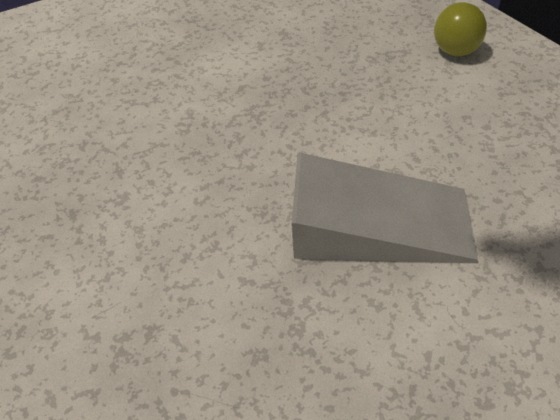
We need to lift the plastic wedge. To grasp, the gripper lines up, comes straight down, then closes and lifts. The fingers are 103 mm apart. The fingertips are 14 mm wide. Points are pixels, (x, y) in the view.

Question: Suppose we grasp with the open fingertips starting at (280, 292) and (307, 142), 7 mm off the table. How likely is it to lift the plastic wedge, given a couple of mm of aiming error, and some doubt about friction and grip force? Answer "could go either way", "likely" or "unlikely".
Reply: could go either way
